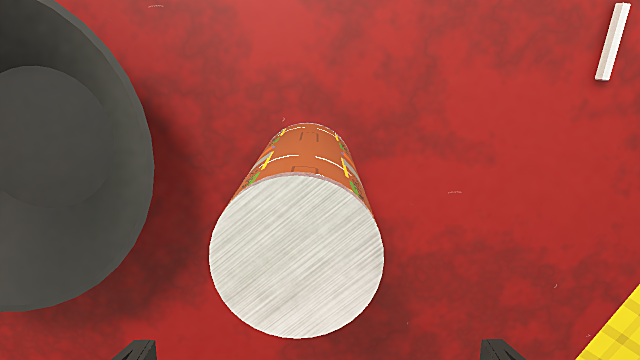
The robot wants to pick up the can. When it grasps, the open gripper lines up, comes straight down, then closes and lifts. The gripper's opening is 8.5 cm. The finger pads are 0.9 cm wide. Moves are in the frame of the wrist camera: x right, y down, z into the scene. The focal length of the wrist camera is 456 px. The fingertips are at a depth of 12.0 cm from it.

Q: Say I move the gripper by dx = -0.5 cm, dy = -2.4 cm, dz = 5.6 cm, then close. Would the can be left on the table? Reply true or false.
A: false

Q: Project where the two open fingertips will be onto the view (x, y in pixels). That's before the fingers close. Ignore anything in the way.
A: (195, 236) and (416, 236)

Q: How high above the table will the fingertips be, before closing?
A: 9.7 cm
